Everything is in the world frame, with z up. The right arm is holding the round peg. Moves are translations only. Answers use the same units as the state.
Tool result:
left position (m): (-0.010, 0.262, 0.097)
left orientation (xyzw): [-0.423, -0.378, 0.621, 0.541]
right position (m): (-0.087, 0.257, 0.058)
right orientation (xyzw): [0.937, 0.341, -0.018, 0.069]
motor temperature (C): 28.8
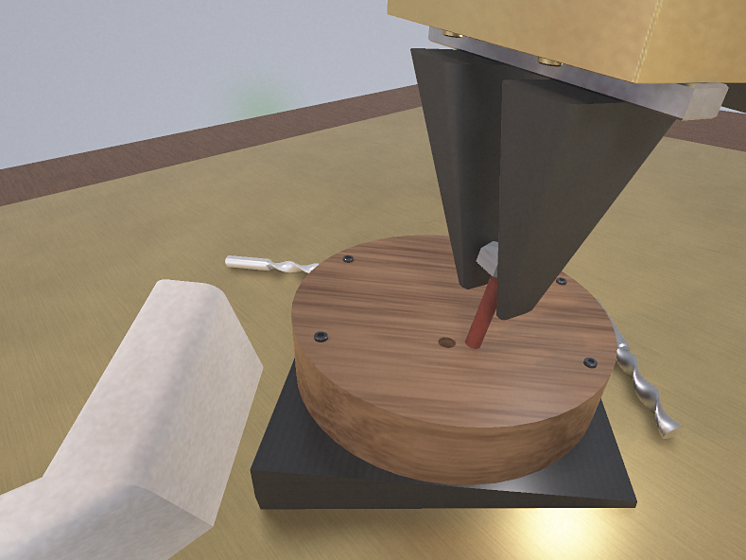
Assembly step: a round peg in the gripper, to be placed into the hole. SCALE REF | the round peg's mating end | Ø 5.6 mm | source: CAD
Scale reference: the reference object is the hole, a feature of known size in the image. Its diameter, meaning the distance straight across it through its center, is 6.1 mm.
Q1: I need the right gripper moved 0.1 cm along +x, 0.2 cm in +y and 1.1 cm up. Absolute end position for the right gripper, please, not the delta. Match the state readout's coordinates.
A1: (-0.086, 0.259, 0.069)
